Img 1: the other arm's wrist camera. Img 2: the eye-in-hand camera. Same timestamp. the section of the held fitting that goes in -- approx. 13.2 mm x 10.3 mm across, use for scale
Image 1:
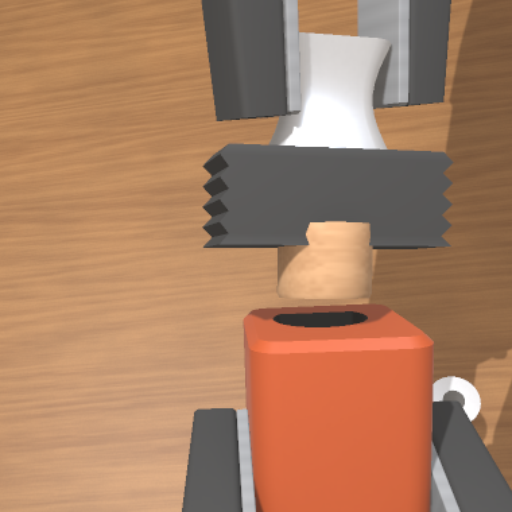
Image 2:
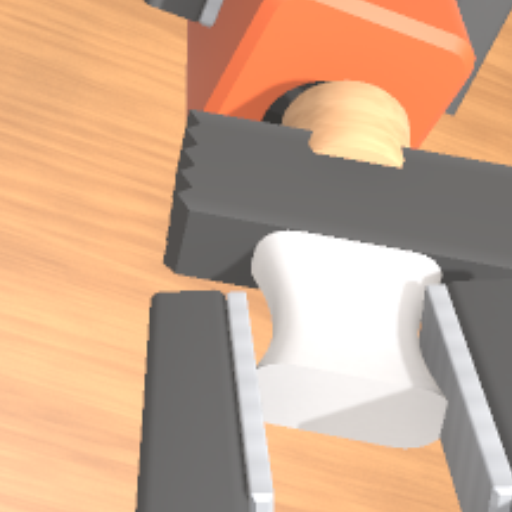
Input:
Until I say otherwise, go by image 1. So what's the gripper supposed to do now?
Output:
Swing the held fitting's tail end 8° toward the camera, pivoting on its tip. Turn it 14° clockwise, as seen from its tail end. Move the held fitting 0.6 mm left and 4.1 mm away from the camera. Then push it straight in.
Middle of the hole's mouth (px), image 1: (319, 317)
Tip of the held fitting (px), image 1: (323, 297)
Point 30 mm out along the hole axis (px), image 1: (317, 108)
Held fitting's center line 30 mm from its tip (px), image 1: (326, 82)
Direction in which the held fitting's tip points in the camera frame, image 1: [0.00, 1.00, 0.07]
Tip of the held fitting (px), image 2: (344, 125)
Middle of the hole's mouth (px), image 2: (322, 132)
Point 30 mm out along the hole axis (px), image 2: (352, 336)
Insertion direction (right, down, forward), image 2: [0.08, -0.60, 0.80]
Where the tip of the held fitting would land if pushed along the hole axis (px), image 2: (340, 104)
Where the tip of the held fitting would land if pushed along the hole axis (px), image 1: (324, 323)
